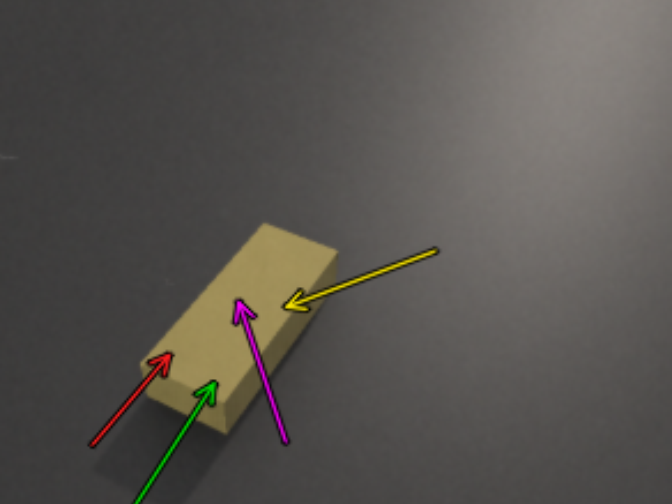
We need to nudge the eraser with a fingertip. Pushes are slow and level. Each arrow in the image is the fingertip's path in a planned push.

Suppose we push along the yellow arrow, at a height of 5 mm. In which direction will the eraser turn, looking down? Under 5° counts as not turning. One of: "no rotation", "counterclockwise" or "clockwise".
counterclockwise
